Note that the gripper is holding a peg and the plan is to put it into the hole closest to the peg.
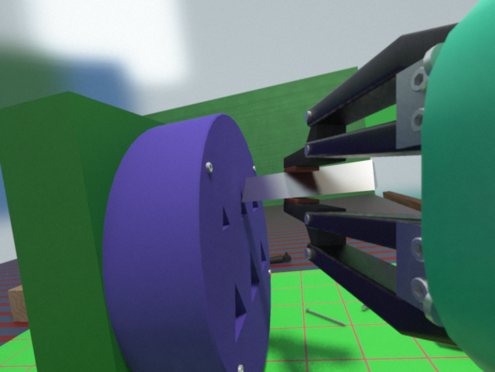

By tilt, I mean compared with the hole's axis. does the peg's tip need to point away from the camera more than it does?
no
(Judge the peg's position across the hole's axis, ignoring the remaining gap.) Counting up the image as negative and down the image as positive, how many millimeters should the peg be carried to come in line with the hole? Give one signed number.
+9.5 mm
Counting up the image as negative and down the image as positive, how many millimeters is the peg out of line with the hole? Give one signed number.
-9.5 mm
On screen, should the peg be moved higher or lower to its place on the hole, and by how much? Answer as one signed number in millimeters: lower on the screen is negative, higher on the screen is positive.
-9.5 mm
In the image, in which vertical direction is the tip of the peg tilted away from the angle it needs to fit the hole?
Up
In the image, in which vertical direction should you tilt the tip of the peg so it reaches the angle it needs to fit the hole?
Down
